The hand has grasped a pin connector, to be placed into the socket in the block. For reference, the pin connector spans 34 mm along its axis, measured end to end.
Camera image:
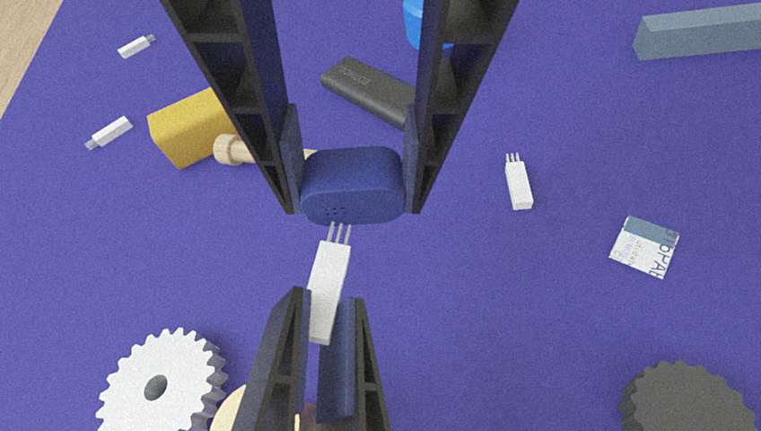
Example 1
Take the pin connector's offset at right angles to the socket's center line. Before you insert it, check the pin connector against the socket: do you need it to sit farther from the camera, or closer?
Closer
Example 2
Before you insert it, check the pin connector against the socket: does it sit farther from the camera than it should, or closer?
Farther
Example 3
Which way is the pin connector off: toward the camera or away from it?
Away from the camera, 3.2 mm.
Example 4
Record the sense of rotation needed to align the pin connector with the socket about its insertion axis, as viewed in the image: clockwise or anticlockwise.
anticlockwise
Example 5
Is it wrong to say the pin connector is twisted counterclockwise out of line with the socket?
Yes
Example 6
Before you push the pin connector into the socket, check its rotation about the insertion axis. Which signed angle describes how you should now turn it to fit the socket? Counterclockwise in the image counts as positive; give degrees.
+10.0°
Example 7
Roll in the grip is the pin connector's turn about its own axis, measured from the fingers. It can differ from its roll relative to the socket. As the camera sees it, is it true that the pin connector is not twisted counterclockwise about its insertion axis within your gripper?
No
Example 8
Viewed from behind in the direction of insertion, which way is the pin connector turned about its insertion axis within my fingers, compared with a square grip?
Anticlockwise
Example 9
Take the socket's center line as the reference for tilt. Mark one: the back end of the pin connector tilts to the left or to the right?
left
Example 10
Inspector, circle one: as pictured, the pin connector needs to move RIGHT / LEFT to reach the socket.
Left
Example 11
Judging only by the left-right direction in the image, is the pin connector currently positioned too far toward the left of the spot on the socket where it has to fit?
No
